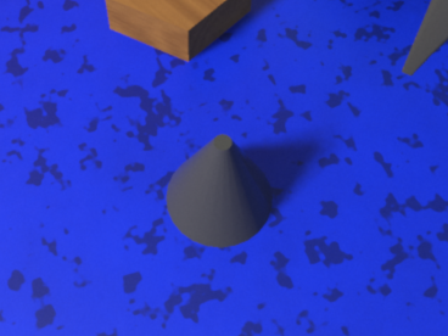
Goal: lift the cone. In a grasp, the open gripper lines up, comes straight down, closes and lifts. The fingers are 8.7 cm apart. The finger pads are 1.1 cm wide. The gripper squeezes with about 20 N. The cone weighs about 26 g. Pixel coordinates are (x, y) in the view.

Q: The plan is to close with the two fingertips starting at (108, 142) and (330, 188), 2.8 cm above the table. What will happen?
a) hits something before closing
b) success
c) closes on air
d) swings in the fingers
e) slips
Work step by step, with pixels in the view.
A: Way in: clear.
The fingers overlap it by 2.0 cm from their tips.
Width at the pads: 2.1 cm
Once gripped, the pads press on it about 20° from head-on.
Weight: about 26 g
Center of mass: (220, 182), 0.1 cm horizontally from the middle of where it's gripped
The pads can hold that.
Answer: b
